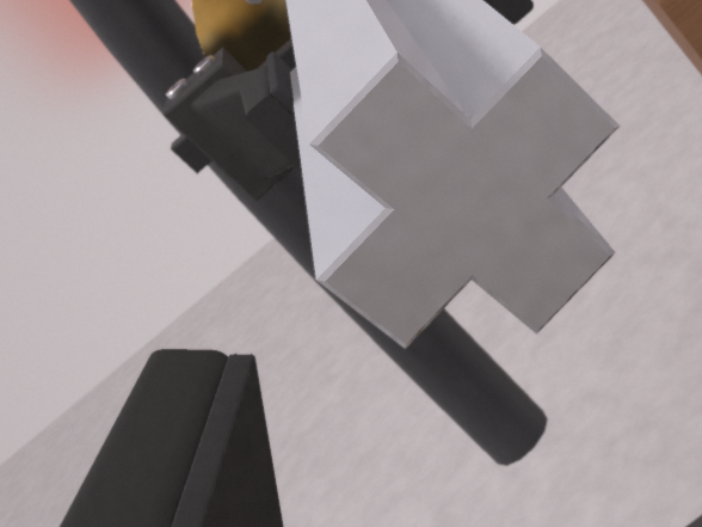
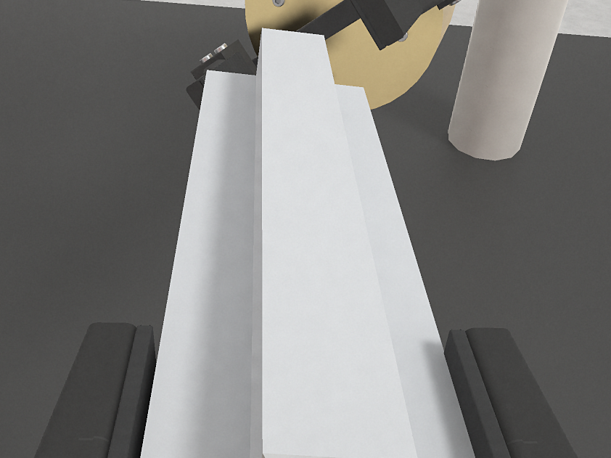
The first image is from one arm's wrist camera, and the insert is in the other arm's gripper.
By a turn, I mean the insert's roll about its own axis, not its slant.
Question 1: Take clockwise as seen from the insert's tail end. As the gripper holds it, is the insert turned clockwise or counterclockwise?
Clockwise

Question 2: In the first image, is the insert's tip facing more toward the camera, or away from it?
Toward

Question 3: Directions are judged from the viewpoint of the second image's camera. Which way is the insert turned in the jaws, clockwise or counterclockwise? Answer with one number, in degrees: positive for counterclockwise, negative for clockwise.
-5
